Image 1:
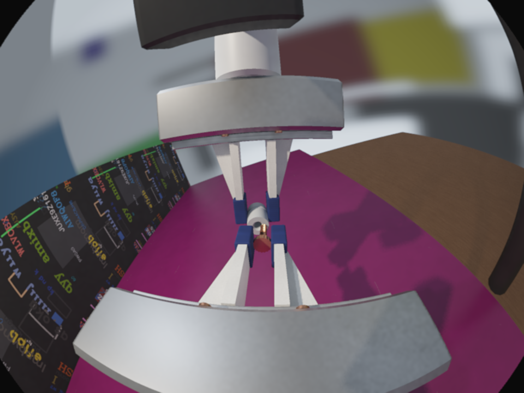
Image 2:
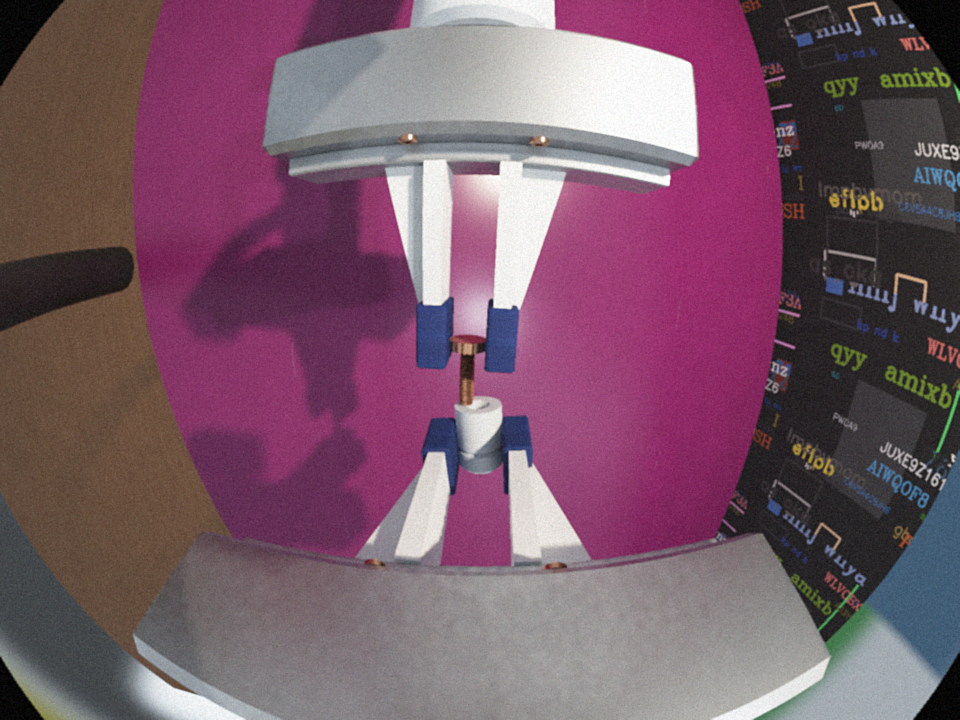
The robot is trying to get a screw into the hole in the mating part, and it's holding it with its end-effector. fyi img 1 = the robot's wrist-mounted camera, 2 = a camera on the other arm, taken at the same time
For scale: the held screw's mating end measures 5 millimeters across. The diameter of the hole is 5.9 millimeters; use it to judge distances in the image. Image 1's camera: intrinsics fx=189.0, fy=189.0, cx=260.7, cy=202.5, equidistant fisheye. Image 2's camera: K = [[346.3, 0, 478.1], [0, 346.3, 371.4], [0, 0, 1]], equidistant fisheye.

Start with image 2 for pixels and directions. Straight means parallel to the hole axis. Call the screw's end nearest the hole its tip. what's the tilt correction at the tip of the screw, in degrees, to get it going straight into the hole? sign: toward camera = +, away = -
+4°

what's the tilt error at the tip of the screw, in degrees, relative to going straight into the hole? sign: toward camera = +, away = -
-4°

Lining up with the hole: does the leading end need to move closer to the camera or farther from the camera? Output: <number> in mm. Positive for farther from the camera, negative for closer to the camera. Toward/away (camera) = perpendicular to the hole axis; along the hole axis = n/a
-1

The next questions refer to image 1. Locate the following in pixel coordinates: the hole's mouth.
(258, 226)

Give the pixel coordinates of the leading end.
(263, 226)

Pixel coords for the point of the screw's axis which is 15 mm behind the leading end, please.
(262, 238)

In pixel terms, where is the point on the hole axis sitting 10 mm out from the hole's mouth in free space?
(258, 234)

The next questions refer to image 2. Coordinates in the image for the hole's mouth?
(478, 404)

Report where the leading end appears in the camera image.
(466, 403)

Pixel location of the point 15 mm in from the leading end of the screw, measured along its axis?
(467, 361)

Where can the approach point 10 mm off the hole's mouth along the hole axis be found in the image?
(476, 376)

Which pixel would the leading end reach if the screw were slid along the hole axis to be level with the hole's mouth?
(466, 404)

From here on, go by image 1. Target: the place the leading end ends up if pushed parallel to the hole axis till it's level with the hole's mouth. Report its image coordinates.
(263, 226)

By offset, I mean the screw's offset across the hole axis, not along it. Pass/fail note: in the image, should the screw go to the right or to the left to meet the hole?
To the left

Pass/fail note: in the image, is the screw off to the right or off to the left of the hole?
Off to the right
